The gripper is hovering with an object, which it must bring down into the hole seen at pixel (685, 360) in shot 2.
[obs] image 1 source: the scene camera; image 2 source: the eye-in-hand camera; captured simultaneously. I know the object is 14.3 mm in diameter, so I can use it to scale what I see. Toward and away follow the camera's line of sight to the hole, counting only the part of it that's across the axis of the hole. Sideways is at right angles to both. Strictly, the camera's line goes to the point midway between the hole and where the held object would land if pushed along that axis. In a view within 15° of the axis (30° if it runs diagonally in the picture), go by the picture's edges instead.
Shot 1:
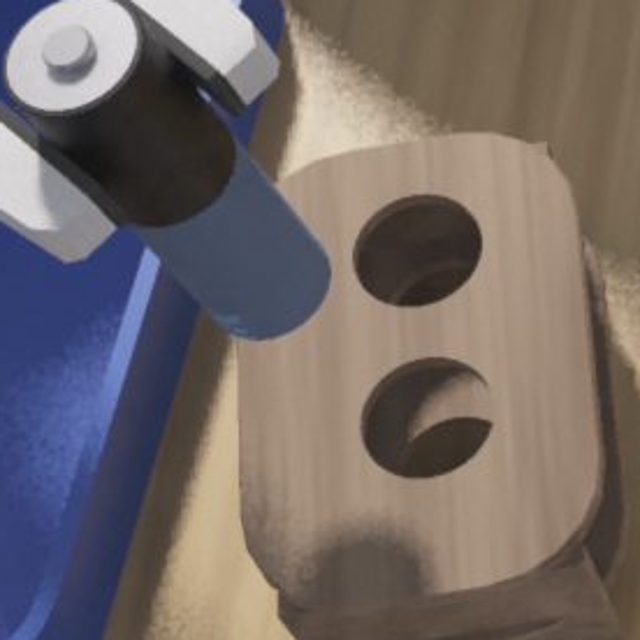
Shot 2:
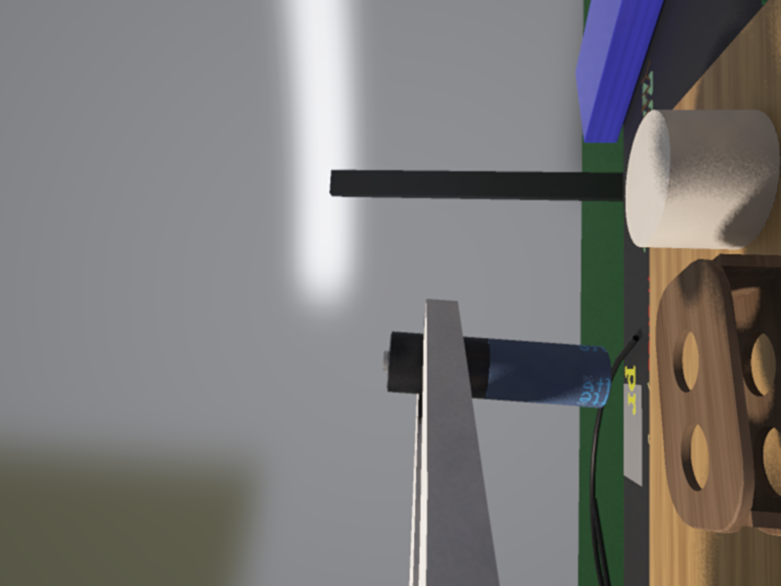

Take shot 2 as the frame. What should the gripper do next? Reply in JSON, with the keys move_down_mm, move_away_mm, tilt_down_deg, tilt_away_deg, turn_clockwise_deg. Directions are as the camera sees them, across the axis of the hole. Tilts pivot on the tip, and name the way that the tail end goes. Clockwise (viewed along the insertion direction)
{"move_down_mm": -5.0, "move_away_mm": 13.2, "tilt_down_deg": 1, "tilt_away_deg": 6, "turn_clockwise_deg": 0}
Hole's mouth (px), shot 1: (427, 417)
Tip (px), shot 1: (271, 285)
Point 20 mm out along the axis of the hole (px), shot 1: (387, 342)
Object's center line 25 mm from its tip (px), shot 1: (179, 178)
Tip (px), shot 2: (601, 376)
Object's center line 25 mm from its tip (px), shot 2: (494, 369)
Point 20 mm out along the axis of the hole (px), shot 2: (603, 356)
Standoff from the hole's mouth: 24 mm
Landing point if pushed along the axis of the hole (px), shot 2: (708, 382)
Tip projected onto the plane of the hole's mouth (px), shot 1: (326, 376)
